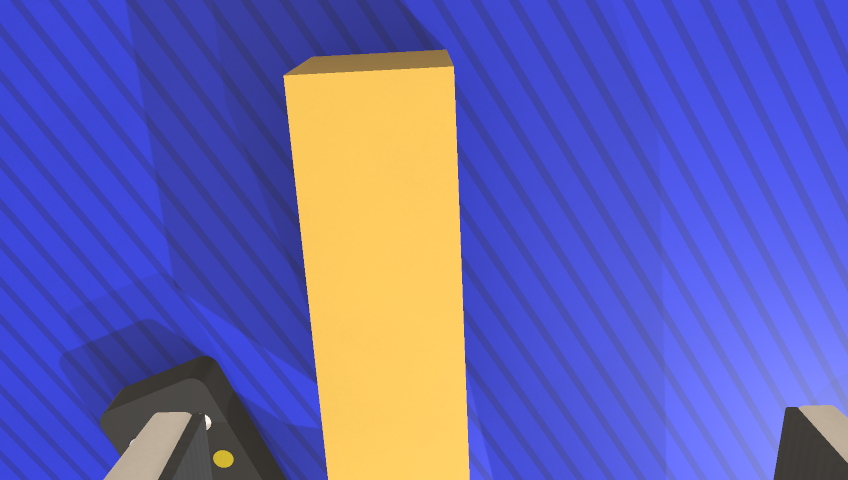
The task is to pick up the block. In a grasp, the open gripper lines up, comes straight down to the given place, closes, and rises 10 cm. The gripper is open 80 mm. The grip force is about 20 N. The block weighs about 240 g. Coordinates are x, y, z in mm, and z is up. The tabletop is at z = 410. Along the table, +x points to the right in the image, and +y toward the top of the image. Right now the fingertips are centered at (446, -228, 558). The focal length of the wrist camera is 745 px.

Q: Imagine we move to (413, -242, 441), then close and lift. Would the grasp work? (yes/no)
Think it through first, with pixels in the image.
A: Open fingertips: (207, 269) and (476, 266)
Their height above the table: 31 mm
Way in: clear.
The fingers overlap it by 21 mm from their tips.
Width at the pads: 41 mm
Once gripped, the pads press on it head-on.
Weight: about 240 g
Center of mass: (389, 268), 2 mm horizontally from the middle of where it's gripped
The pads can hold that.
Answer: yes

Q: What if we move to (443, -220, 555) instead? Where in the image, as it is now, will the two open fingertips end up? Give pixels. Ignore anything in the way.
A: (189, 416) and (748, 410)

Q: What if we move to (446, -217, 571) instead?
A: (175, 467) and (837, 460)

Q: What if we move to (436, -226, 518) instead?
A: (215, 339) and (632, 335)
